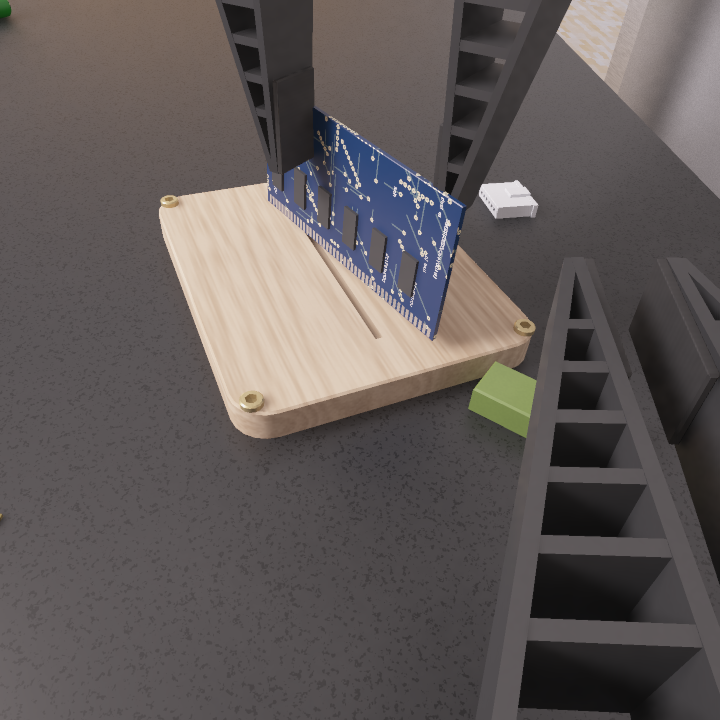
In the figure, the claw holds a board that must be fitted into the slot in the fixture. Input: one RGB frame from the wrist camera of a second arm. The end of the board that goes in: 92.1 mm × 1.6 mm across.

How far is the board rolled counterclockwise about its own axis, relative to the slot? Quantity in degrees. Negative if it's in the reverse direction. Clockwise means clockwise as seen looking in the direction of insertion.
15
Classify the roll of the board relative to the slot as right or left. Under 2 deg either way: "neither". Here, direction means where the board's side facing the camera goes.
Right
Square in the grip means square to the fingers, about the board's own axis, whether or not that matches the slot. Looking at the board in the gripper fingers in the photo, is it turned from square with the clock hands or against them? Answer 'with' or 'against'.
with
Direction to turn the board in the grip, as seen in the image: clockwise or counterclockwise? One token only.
counterclockwise
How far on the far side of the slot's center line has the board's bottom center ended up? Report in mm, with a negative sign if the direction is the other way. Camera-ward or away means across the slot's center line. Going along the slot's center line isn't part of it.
-11.0
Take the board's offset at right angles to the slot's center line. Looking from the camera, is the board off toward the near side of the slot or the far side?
Near side
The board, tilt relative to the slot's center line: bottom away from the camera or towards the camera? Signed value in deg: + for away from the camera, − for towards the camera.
2
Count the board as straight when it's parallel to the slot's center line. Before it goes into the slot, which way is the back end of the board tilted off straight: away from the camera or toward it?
The back end is tilted 2° toward the camera.
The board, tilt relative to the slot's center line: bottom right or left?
Left
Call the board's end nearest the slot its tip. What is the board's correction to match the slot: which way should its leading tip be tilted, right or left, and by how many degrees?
Right, 2 degrees
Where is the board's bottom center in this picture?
(342, 262)
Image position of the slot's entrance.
(325, 257)
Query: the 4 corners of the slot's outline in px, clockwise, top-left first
(282, 199), (288, 198), (381, 334), (373, 336)
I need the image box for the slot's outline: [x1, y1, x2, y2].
[282, 198, 381, 336]
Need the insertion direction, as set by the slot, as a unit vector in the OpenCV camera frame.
[-0.05, 0.72, 0.69]
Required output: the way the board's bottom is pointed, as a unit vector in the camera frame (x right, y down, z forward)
[-0.08, 0.69, 0.71]
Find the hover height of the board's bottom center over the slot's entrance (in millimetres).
5.8 mm
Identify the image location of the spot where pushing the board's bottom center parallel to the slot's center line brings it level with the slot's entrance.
(342, 276)
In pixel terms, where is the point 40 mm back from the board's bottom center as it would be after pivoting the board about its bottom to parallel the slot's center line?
(347, 151)
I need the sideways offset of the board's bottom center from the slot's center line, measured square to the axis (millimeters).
12.5 mm
